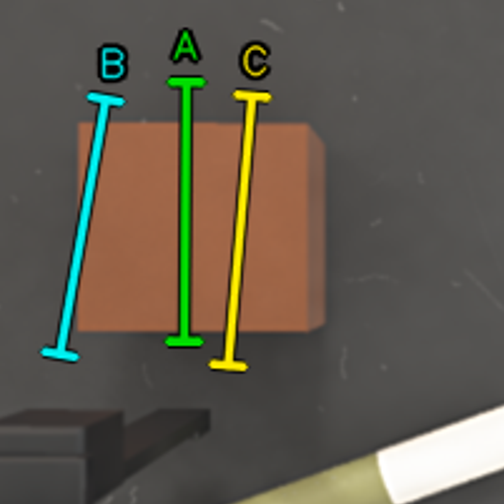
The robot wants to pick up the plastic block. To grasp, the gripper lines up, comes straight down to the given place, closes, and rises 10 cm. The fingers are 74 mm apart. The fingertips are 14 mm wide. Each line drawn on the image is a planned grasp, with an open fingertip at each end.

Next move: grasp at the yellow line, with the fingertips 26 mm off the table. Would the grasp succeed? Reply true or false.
true
